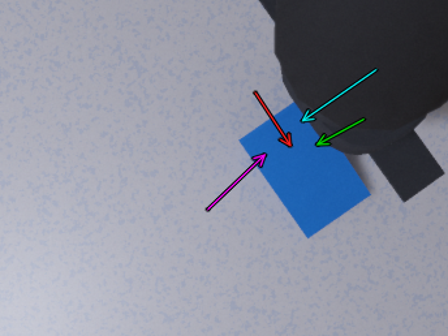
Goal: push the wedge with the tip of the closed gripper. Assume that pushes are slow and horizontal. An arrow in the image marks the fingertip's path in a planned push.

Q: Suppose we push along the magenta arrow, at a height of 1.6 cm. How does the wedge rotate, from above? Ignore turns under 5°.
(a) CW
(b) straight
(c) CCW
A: a
